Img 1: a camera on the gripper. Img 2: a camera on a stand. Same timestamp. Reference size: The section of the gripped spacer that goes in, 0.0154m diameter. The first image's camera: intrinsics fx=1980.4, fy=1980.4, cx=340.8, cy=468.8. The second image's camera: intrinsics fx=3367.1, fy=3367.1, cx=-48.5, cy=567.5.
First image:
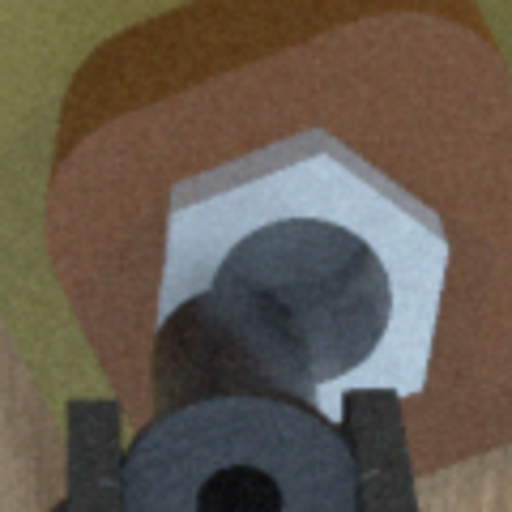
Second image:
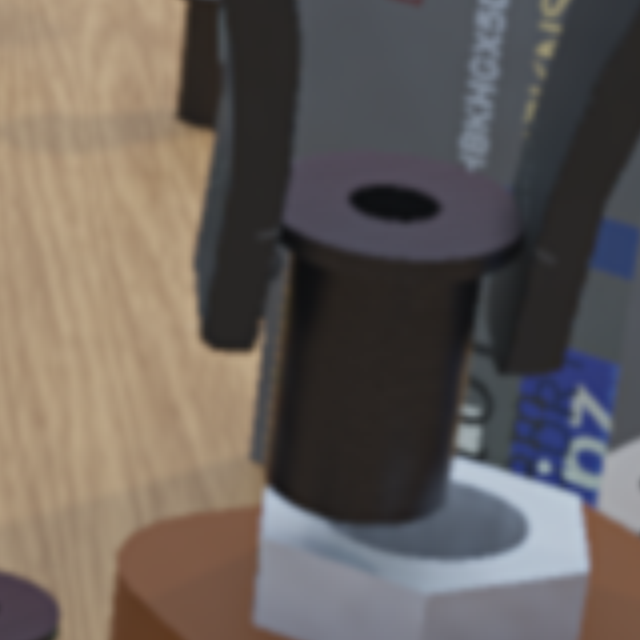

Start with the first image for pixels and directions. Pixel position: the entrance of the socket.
(300, 303)
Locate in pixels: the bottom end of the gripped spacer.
(232, 358)
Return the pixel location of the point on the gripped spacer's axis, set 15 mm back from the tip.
(236, 441)
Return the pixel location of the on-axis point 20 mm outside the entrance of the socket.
(313, 393)
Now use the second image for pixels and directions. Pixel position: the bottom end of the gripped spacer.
(356, 480)
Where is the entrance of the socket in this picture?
(424, 516)
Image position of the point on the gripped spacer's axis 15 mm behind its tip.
(378, 316)
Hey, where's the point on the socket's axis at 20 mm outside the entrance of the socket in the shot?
(454, 292)
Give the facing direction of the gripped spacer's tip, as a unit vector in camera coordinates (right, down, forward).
[-0.06, 0.86, 0.50]
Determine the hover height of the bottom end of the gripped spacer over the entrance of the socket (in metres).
0.0045
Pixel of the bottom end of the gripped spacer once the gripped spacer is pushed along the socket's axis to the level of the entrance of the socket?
(349, 530)
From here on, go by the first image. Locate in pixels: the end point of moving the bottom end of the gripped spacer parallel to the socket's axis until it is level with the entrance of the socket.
(231, 339)
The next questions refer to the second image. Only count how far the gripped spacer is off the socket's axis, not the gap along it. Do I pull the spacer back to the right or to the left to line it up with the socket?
right
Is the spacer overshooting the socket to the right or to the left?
left
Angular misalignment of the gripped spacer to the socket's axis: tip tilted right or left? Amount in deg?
1° left
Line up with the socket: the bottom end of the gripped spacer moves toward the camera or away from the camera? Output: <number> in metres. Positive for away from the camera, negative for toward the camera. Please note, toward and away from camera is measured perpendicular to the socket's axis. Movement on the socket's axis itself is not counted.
0.0048
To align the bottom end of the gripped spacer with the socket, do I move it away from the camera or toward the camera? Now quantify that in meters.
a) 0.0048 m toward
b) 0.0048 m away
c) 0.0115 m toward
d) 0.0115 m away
b
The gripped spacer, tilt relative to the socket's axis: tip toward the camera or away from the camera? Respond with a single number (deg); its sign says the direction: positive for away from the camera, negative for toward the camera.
5
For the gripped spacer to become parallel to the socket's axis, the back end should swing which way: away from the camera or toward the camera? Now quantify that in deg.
5° away
